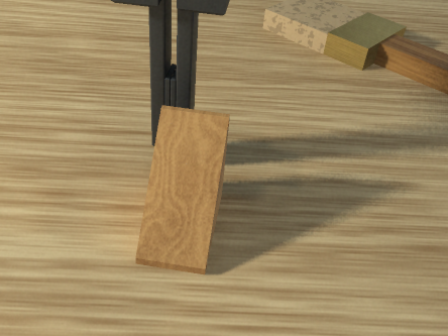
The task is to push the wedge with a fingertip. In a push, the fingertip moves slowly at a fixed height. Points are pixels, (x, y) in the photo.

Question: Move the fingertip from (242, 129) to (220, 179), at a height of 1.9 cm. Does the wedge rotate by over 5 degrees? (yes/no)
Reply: yes
